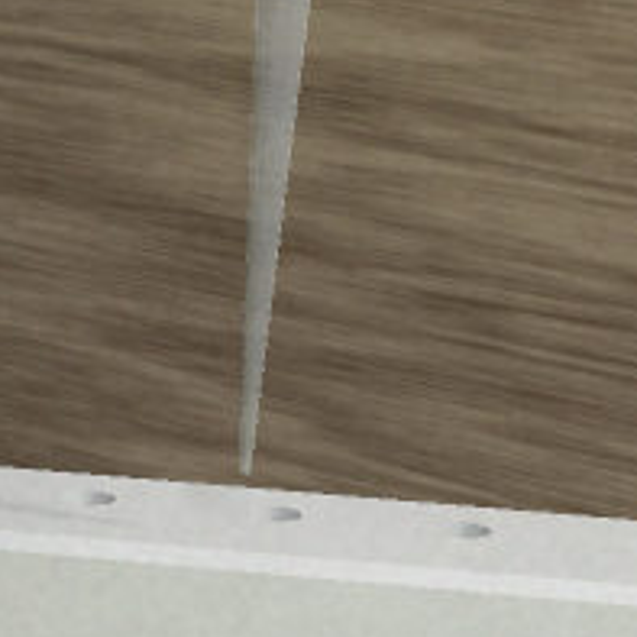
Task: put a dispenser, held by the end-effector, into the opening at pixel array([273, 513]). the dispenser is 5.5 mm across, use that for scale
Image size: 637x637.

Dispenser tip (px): x=244, y=472
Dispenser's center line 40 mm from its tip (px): x=276, y=80
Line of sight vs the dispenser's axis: 75.0°

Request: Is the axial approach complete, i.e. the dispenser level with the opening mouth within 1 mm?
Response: No
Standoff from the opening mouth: 0.0074 m
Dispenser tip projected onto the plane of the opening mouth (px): x=240, y=542

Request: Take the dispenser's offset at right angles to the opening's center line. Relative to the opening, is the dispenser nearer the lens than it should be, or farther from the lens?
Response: Nearer

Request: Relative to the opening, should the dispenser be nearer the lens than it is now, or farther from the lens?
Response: Farther

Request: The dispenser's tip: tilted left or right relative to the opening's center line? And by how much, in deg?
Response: Left, 1.4°

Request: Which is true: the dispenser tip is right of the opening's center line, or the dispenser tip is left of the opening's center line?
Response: Left

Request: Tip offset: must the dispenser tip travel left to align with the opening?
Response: No
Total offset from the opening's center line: 0.0122 m
